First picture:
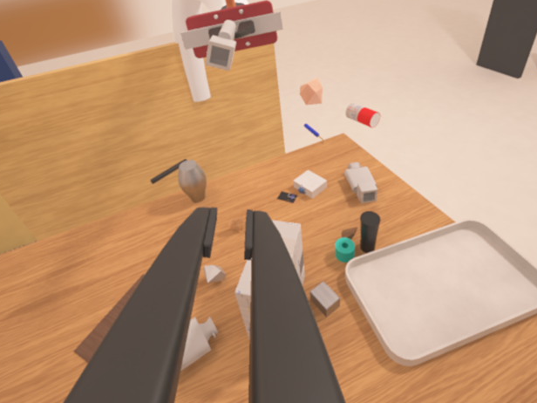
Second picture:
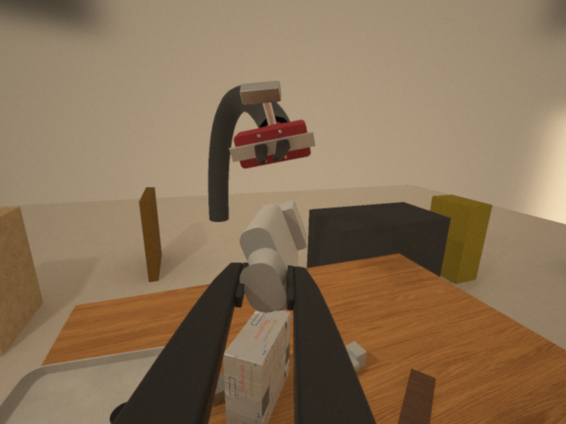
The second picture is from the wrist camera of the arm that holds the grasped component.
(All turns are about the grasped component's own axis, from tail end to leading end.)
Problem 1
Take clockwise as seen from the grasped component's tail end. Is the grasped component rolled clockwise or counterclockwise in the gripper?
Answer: Counterclockwise
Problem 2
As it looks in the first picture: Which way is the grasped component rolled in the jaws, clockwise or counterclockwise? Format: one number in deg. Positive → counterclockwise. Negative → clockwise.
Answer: -25
